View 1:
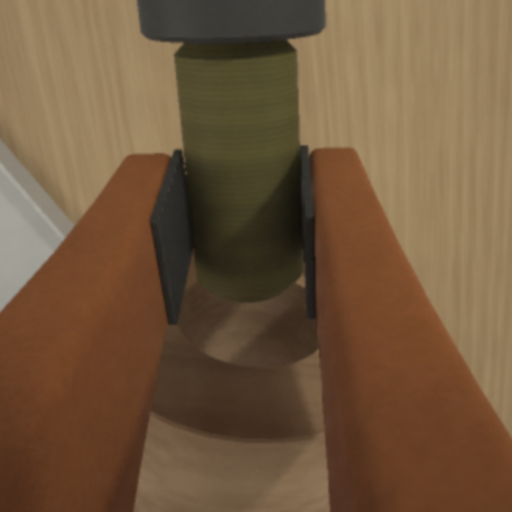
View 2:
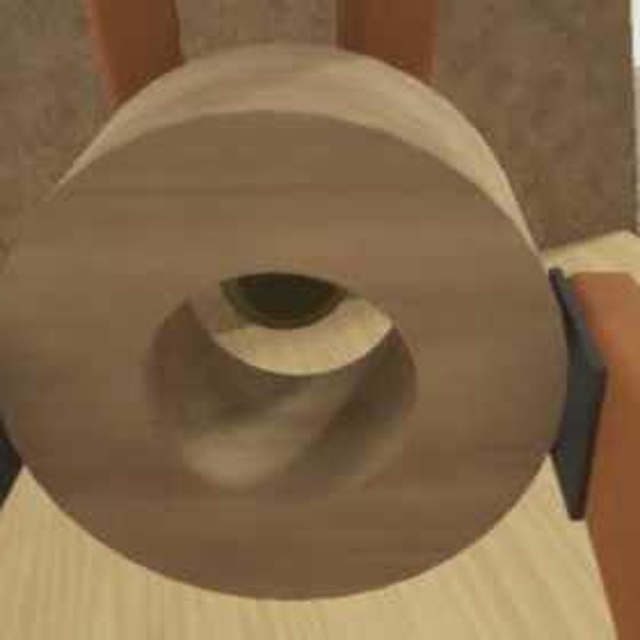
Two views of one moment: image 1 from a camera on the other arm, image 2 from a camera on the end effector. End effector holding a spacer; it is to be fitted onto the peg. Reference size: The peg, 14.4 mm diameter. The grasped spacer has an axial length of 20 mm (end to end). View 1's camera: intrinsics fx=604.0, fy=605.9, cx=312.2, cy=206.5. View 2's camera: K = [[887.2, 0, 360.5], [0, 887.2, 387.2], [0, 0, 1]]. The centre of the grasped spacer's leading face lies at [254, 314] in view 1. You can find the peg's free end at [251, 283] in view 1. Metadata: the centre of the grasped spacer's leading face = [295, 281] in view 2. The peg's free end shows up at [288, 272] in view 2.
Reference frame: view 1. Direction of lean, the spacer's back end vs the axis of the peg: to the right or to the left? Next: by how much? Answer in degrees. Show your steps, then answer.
Leading end at [254, 314]
20 mm back along its center line: [239, 420]
If it were straight, that would be at [261, 430]
The difference has a component of 22.2 px to the left
At about 6.69 px/mm, that's 22.2 / 6.69 = 3.3 mm
Its back end leans asin(3.3 / 20) = 9° that way, so its leading end points to the right
Answer: Left, 9 degrees

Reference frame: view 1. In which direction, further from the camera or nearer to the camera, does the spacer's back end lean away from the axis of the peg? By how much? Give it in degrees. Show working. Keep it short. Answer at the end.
Leading end at [254, 314]
20 mm back along its center line: [239, 420]
If it were straight, that would be at [261, 430]
The difference has a component of 10.1 px further from the camera
At about 4.59 px/mm, that's 10.1 / 4.59 = 2.2 mm
Its back end leans asin(2.2 / 20) = 6° that way, so its leading end points nearer to the camera
Answer: Further, 6 degrees
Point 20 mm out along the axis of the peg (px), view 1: [258, 404]
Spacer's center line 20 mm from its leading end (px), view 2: [281, 394]
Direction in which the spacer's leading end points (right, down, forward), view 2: [-0.01, -0.54, 0.84]
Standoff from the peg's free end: 4.4 mm
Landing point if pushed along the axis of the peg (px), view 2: [290, 266]
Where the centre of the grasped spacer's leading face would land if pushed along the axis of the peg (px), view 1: [252, 285]
